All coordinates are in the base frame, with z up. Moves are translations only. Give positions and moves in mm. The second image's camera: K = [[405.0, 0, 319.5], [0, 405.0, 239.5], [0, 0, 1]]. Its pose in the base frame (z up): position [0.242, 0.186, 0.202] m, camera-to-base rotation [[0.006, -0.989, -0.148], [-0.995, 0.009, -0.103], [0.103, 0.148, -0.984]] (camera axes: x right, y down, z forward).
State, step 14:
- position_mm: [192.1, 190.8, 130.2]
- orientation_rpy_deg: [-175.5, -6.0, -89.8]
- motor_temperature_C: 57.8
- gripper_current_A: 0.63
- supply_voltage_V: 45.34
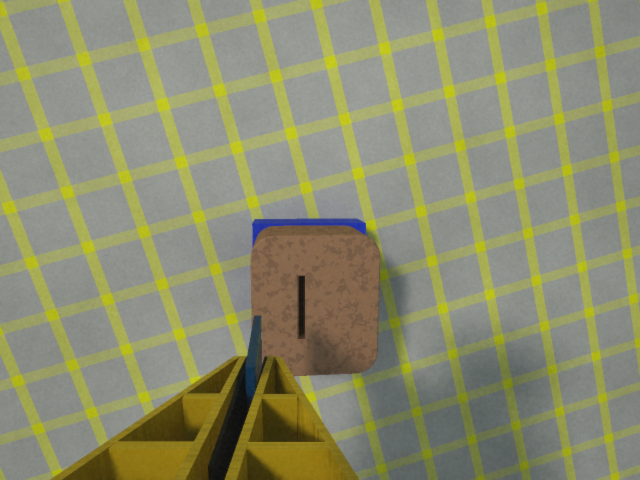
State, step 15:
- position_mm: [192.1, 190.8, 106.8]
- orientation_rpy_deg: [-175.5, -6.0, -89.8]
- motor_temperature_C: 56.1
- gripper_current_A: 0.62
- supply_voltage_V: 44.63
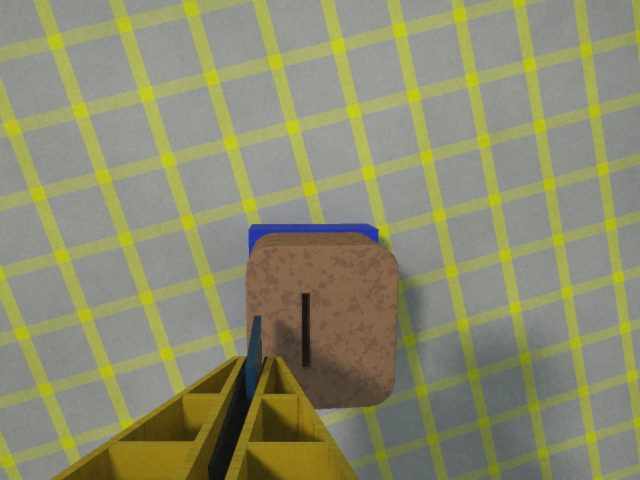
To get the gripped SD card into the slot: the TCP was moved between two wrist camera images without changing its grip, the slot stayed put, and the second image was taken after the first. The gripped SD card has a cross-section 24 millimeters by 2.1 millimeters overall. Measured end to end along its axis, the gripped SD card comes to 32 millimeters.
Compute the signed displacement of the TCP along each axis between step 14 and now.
[0.0, 0.0, -23.4]
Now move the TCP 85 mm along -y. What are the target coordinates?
[192.1, 105.8, 106.8]
